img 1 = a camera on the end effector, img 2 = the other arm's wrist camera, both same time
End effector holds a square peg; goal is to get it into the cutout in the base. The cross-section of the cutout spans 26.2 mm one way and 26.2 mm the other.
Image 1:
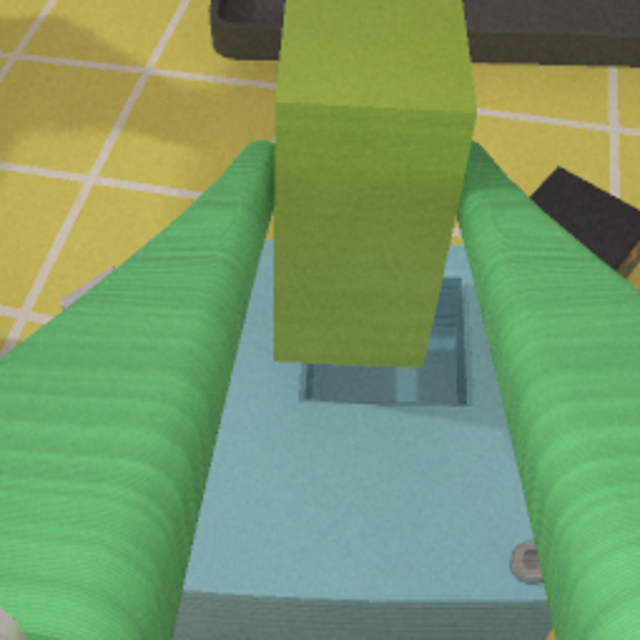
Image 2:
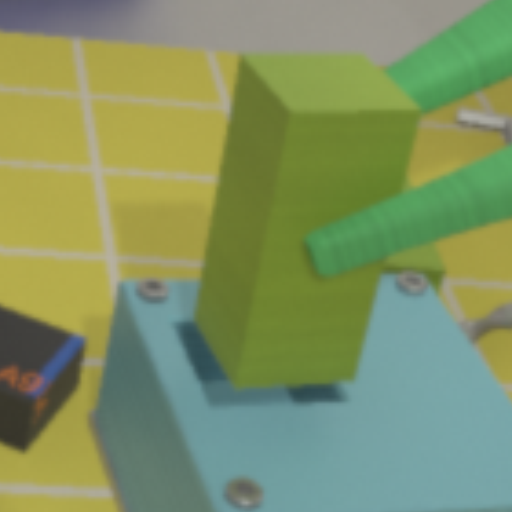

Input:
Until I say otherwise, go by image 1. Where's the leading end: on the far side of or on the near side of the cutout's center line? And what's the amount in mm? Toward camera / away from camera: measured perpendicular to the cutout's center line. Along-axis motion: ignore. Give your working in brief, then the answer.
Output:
Image 1: leading end at (349, 305), cutout at (387, 333)
Image 2: leading end at (272, 349), cutout at (256, 357)
Let g be the gap along the axis, d the offset away from image 1's camera, and s the offset to the right in image 1
s ≈ -6.3 mm
In image 1 it looks 4.3 mm out along the axis: 0.57 g + 0.82 d + 0.03 s = 4.3
In image 2 it looks 2.2 mm out along the axis: 0.82 g - 0.26 d + 0.51 s = 2.2
Solving: g = 6.8 mm, d = 0.7 mm
Answer: Far side, 0.7 mm

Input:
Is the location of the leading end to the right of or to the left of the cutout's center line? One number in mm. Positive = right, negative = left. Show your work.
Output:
Leading end at (349, 305), cutout at (387, 333)
Gap along the axis ≈ 6.9 mm
Pushed straight in, it lands at (349, 329)
Its miss has a component of 37.7 px left
Scale that way ≈ 5.94 px/mm
Offset = 37.7 / 5.94 = 6.3 mm
Answer: -6.3

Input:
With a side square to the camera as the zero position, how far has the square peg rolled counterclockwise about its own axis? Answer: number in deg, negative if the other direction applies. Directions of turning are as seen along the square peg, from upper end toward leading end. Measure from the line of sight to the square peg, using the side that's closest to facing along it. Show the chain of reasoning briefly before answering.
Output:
Across its leading end, its midline runs from (278, 302) to (420, 308)
Square to the camera, that would run from (278, 298) to (420, 312)
So it's rolled about 4° counterclockwise
Answer: 4

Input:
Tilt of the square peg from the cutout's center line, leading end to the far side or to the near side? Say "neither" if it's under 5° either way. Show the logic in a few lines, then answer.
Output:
If it were straight, the square peg would be seen about 36° from end-on
It's seen about 37° from end-on
Its upper end leans 37 - 36 = 1° to the far side, so its leading end points to the near side
Answer: neither

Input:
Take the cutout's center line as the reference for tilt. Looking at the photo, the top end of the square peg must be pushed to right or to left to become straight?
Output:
left

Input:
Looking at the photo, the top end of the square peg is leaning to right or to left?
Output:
right
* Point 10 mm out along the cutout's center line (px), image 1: (388, 297)
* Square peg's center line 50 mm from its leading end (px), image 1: (373, 67)
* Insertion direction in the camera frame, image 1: [-0.01, 0.72, 0.70]
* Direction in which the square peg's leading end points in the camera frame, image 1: [-0.07, 0.71, 0.70]
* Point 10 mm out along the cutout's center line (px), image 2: (267, 315)
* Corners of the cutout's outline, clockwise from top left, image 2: (172, 318), (297, 315), (344, 398), (211, 404)
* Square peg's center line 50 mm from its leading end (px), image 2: (325, 100)
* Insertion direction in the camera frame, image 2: [-0.13, 0.82, 0.56]
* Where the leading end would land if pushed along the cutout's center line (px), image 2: (264, 378)

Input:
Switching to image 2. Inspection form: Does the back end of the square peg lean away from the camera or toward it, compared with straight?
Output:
The back end leans 3° away from the camera.

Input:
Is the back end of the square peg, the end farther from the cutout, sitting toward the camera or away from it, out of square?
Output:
Away from it

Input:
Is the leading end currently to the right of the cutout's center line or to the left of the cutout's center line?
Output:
Right
